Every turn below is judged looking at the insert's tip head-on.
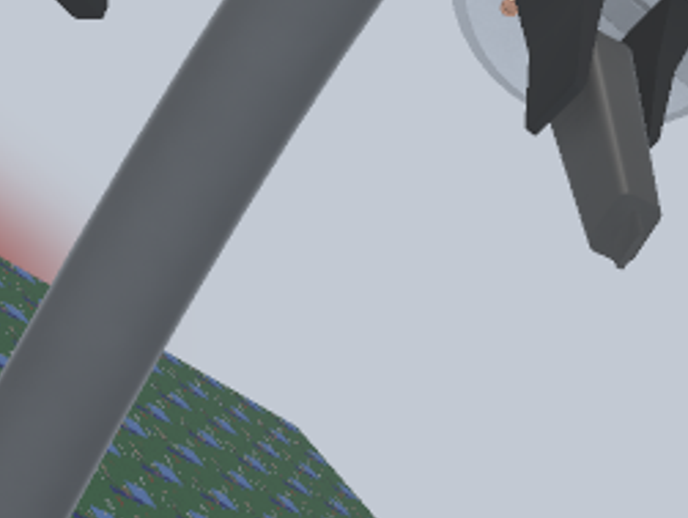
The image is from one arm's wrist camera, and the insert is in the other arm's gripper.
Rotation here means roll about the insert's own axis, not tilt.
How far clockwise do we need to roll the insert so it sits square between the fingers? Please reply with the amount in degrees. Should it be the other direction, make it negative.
10
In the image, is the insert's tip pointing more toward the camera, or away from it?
Toward
